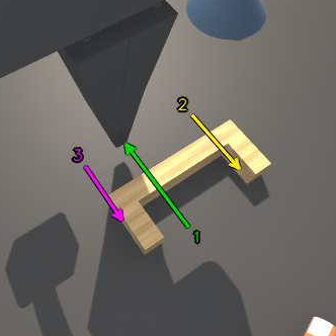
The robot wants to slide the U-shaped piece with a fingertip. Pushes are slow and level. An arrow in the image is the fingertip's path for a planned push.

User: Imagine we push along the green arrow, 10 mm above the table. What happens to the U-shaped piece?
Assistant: It slides, and turns clockwise by about 40° (seen from above).
